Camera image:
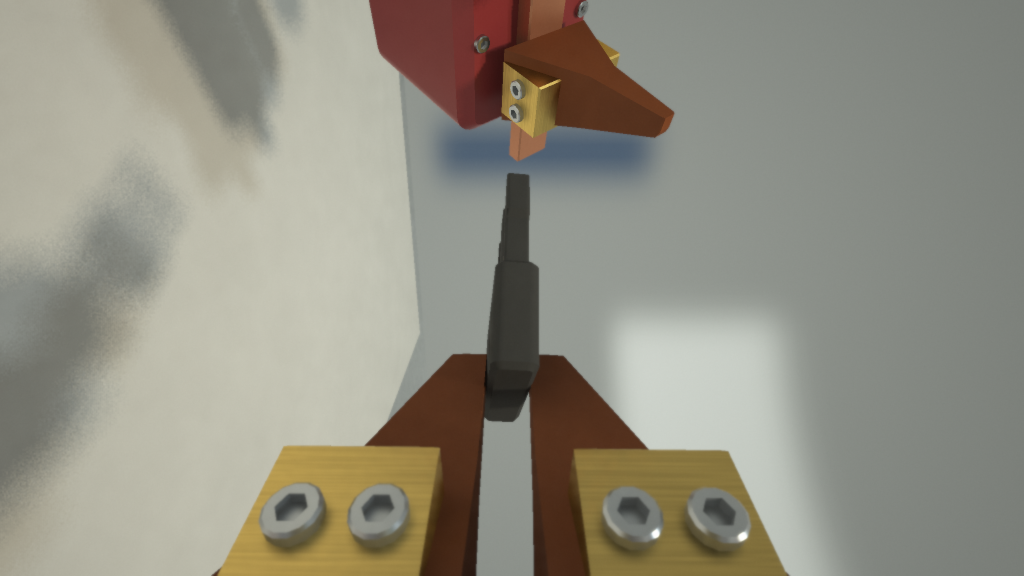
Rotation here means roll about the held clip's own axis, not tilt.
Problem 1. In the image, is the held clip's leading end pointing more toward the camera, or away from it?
Away
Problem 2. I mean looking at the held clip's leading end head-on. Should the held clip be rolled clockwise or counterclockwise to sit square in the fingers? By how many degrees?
Clockwise, 4.5°
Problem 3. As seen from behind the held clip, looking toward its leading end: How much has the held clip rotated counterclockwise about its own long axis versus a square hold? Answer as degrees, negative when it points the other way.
-4.5
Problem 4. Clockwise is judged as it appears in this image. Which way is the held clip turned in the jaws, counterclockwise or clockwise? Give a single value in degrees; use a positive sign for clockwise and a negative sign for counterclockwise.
4.5
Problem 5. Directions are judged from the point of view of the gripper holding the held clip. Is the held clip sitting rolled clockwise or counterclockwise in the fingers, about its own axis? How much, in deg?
Clockwise, 4.5°
